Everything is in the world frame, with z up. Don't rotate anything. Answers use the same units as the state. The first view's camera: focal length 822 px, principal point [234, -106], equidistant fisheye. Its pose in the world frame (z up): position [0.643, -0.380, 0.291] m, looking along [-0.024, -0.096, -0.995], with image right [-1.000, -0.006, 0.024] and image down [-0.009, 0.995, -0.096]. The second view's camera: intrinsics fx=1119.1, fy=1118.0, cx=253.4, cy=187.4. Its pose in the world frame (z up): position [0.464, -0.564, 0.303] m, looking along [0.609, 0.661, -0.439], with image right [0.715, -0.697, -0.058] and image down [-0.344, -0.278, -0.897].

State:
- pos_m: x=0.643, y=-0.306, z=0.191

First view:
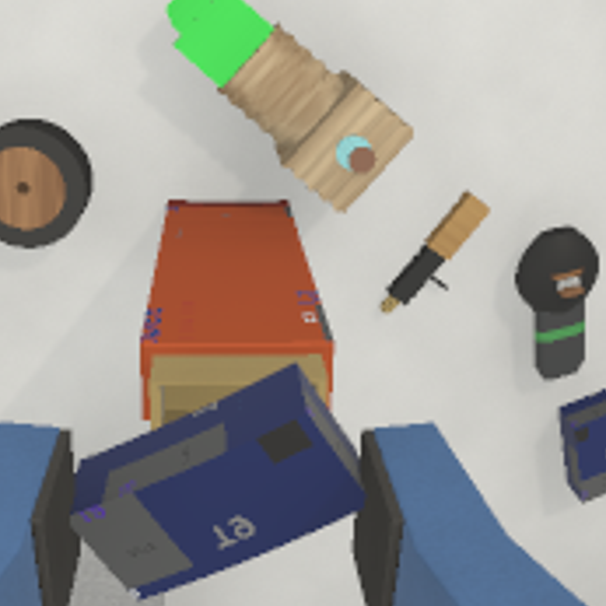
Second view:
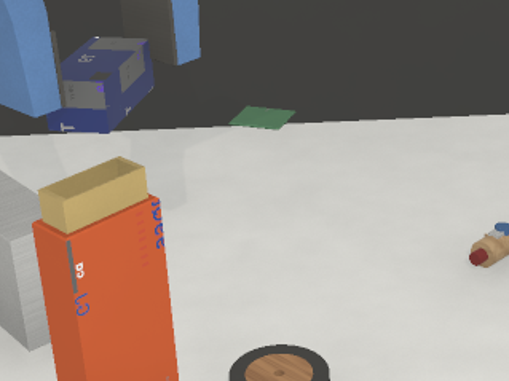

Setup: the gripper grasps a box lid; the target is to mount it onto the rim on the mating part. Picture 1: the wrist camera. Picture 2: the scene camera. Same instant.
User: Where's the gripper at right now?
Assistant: x=0.643, y=-0.306, z=0.191
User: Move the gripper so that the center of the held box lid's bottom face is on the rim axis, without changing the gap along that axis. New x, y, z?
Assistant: x=0.639, y=-0.301, z=0.191
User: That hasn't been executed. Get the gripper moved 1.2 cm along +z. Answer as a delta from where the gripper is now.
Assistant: x=0.000, y=0.000, z=0.012
